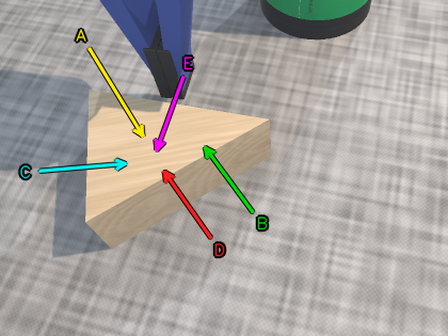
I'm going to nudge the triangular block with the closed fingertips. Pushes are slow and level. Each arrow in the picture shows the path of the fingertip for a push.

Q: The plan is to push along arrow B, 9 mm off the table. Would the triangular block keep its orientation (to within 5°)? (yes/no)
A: no

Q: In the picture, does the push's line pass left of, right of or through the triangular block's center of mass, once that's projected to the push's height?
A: Right of it

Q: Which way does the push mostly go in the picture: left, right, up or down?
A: up
